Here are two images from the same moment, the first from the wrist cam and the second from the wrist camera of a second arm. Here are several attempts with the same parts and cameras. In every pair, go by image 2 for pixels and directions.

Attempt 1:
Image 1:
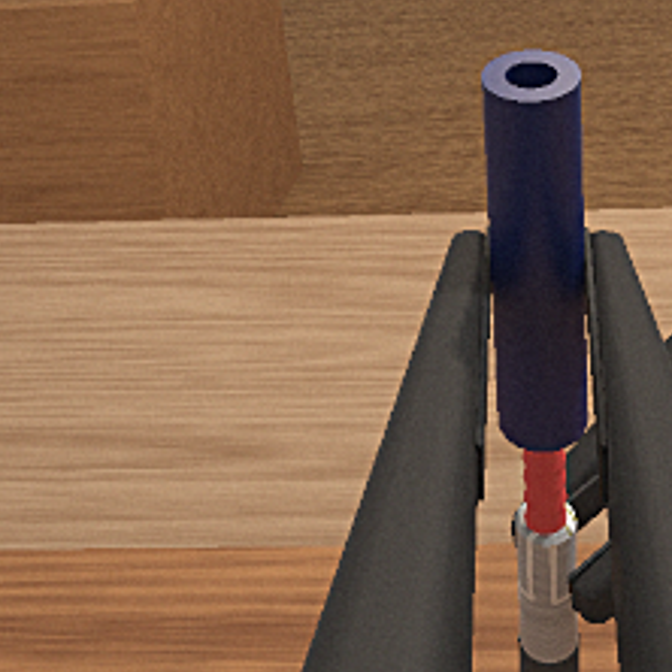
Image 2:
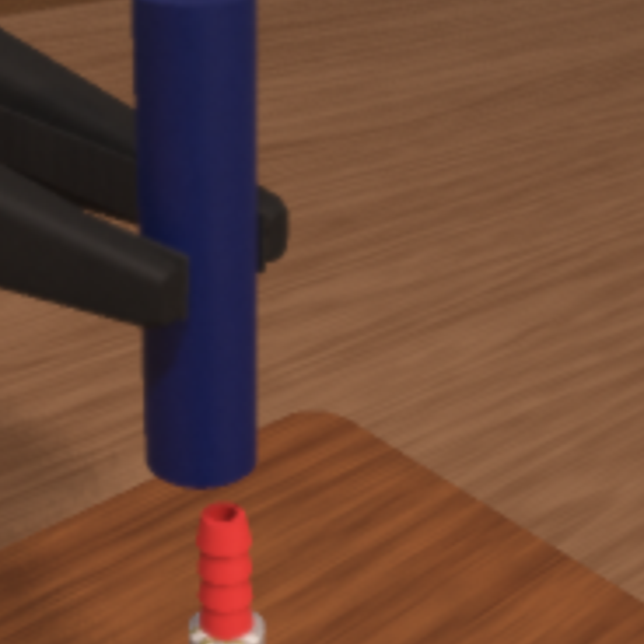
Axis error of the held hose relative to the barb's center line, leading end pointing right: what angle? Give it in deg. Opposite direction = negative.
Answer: -1
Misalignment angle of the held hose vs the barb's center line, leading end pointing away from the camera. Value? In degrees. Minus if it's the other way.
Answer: 0
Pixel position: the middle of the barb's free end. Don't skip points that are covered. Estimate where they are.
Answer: [223, 514]
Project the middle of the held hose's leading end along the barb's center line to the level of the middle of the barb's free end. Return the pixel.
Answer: [202, 505]

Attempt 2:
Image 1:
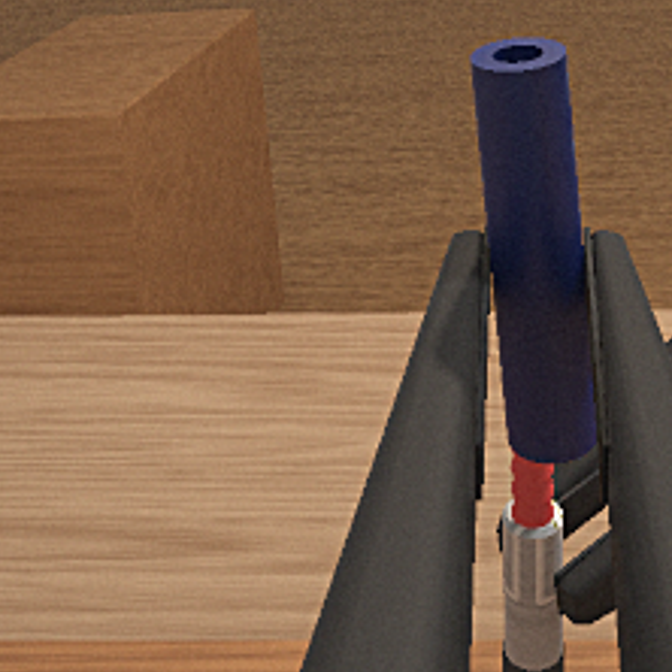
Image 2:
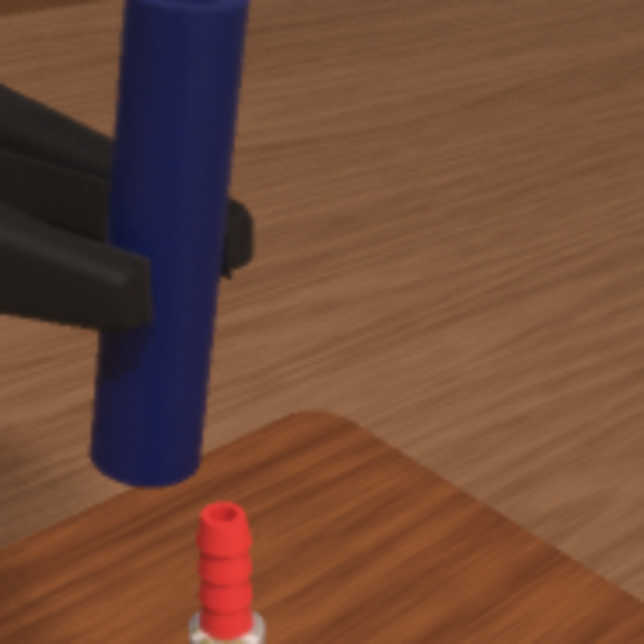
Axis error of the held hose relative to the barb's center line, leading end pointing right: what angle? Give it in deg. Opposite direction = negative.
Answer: -7
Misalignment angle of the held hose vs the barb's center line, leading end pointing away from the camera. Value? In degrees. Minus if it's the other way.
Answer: 0
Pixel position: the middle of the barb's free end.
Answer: [223, 514]
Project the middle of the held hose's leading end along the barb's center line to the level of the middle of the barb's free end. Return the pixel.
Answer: [146, 498]

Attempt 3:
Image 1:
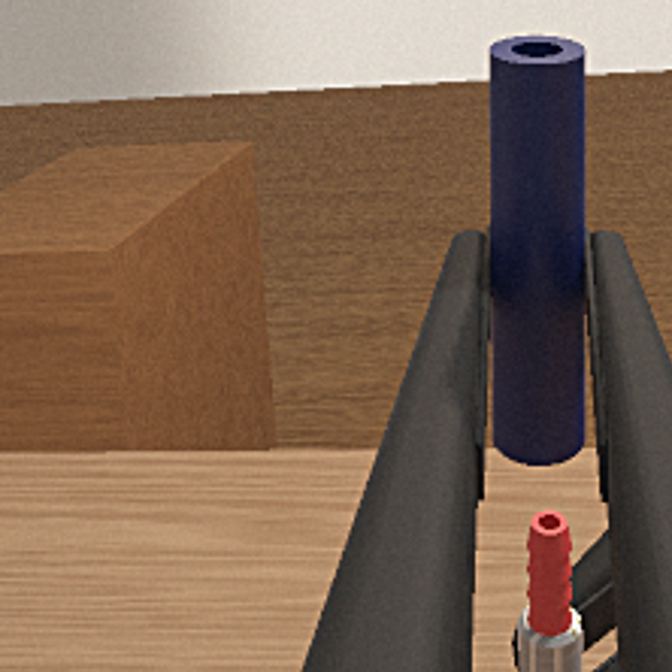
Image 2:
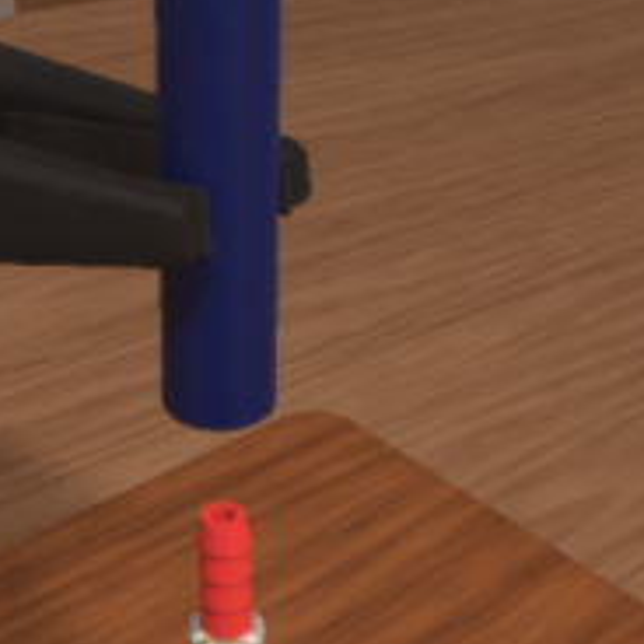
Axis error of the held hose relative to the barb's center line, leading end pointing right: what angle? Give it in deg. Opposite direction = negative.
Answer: -1
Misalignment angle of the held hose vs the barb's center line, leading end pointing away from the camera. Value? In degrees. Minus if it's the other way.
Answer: +1
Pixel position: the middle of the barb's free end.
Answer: [223, 514]
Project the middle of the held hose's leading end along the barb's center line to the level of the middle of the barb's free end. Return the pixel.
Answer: [221, 504]

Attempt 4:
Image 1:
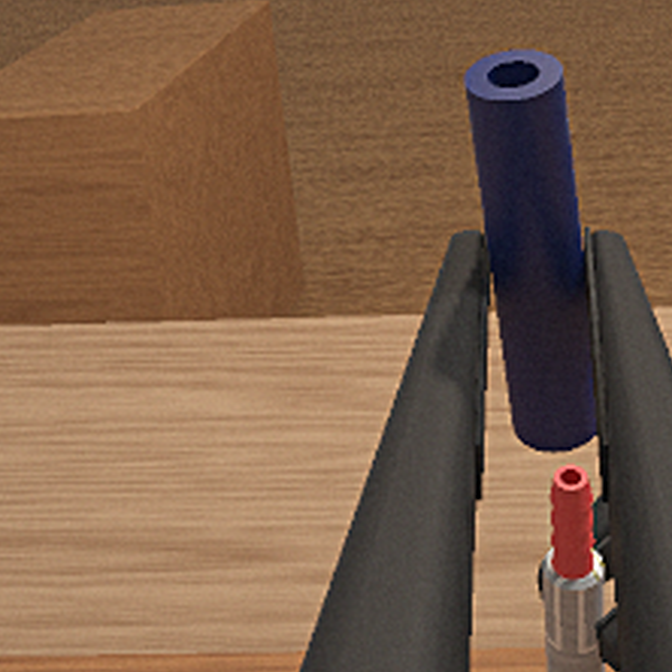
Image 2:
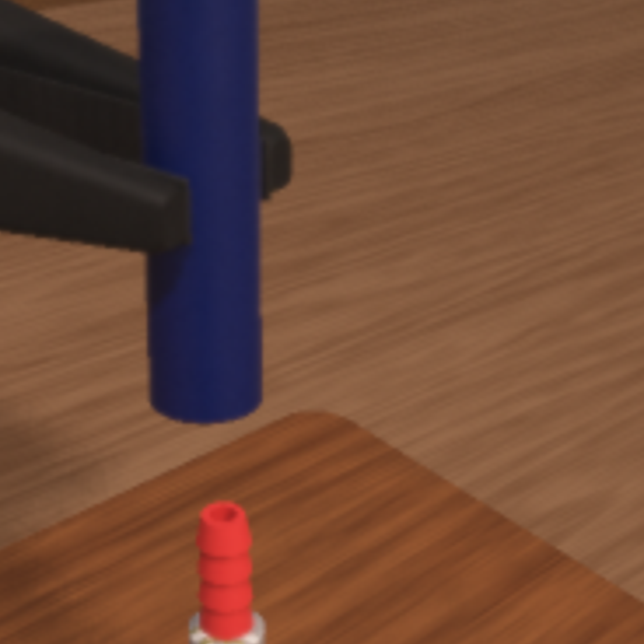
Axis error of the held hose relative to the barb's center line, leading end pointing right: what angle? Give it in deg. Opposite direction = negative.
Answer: -1
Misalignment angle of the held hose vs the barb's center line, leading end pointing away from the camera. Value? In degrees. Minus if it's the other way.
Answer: -6
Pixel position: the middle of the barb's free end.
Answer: [223, 514]
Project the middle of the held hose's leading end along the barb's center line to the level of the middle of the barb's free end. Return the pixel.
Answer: [208, 497]

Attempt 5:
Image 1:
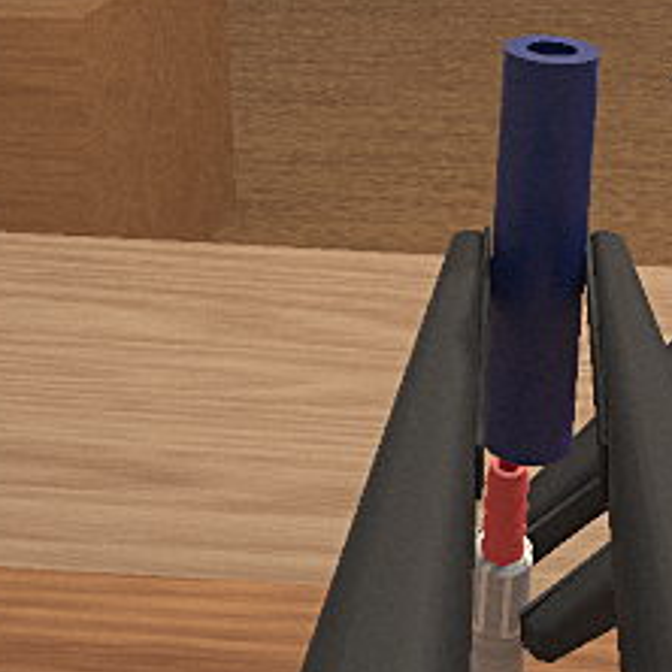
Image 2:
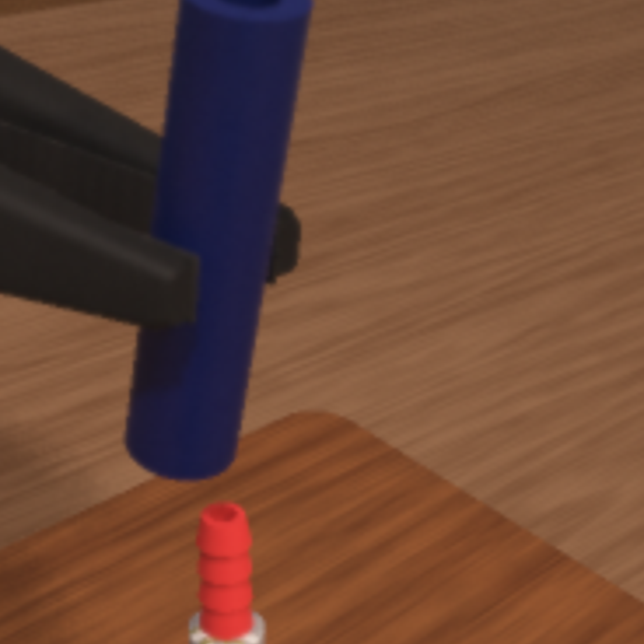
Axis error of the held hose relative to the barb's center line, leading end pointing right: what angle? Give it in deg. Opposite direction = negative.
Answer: -9
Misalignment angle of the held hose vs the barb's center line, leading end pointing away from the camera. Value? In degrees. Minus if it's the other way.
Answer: +8
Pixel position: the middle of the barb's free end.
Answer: [223, 514]
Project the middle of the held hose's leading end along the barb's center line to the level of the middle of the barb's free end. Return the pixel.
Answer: [182, 508]

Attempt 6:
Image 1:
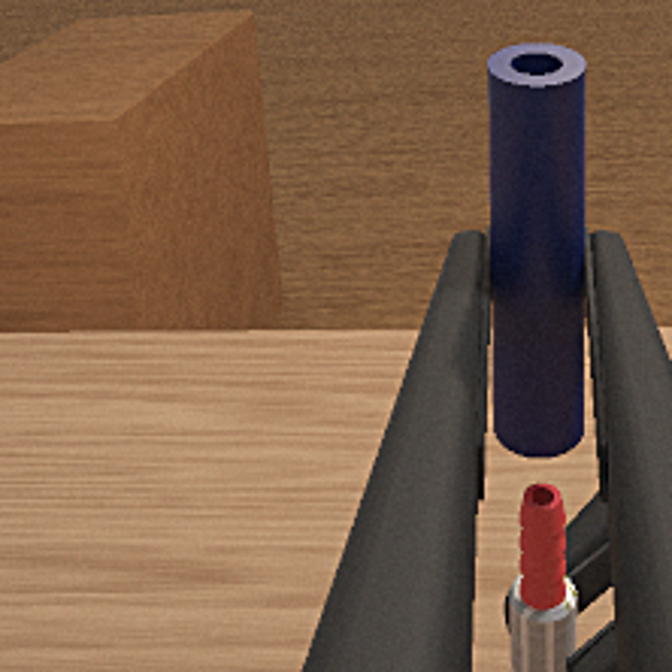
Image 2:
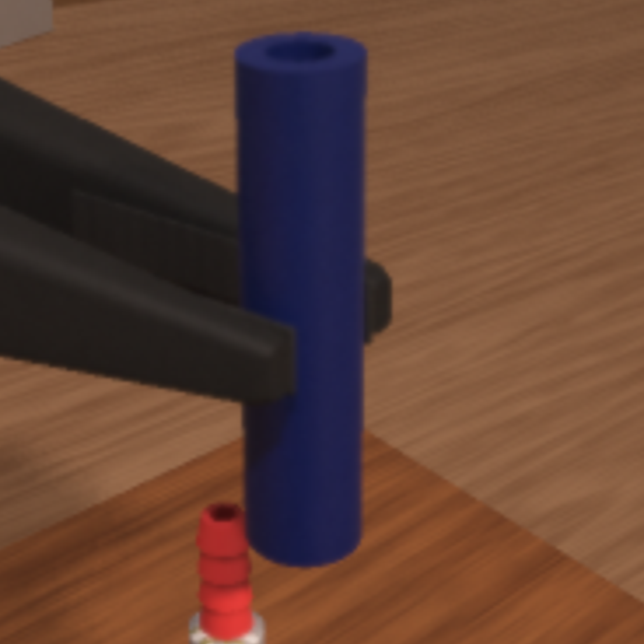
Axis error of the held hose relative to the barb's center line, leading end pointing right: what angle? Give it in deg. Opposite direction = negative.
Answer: 0
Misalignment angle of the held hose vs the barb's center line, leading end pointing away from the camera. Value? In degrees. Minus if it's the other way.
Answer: 0
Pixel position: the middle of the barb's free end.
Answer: [223, 514]
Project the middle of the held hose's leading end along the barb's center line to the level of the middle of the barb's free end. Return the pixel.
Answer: [303, 547]
